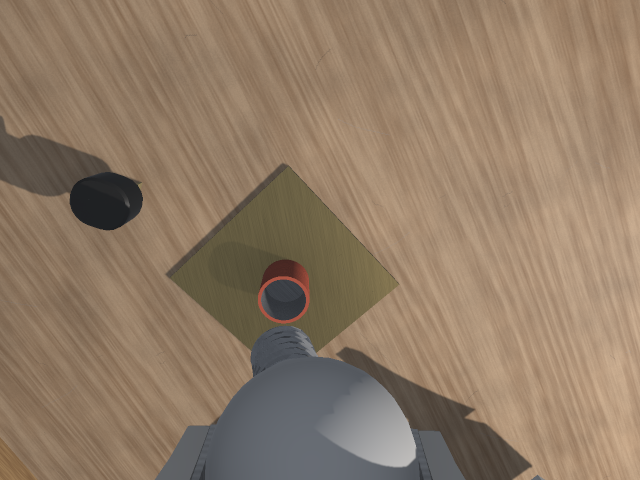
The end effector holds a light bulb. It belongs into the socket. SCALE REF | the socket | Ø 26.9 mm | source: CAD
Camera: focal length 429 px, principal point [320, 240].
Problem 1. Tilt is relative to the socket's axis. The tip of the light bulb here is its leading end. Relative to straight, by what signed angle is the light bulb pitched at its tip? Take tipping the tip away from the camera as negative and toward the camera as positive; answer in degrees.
-2°

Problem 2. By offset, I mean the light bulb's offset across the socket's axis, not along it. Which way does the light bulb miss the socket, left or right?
right

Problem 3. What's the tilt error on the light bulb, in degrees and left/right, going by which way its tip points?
11° left

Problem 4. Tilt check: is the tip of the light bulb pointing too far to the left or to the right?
left

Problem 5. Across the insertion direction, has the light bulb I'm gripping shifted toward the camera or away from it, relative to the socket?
It has shifted toward the camera.

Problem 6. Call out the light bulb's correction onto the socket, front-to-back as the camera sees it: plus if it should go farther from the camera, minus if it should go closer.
+16 mm
